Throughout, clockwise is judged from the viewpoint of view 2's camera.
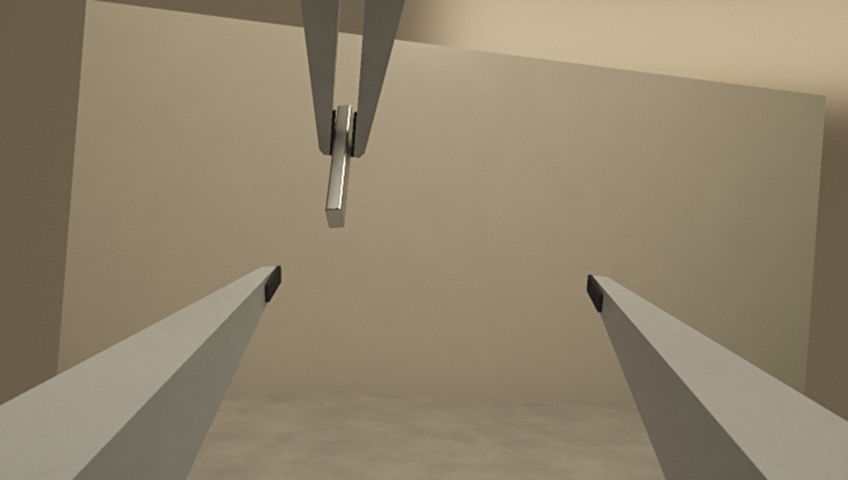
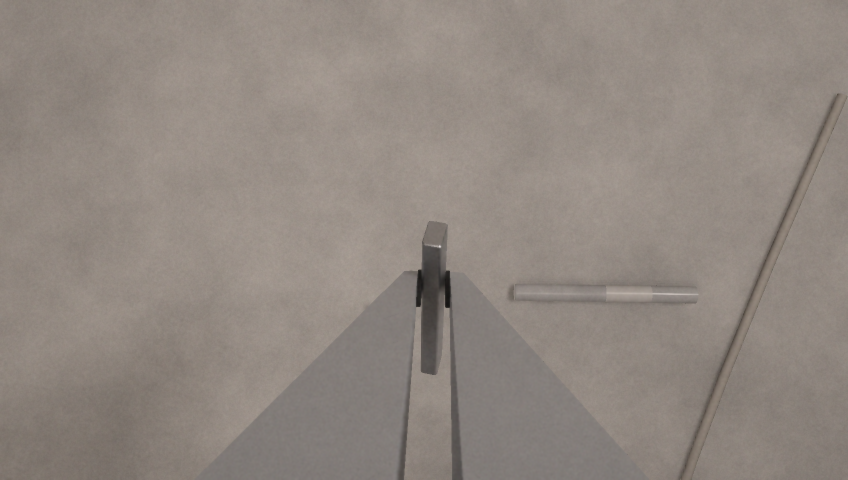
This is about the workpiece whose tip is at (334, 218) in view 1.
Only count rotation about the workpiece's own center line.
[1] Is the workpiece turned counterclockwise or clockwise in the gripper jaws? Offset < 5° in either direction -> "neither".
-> clockwise

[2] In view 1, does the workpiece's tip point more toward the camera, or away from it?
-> toward

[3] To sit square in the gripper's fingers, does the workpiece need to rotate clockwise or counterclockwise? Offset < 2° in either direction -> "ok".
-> counterclockwise

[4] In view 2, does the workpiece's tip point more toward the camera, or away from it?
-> away
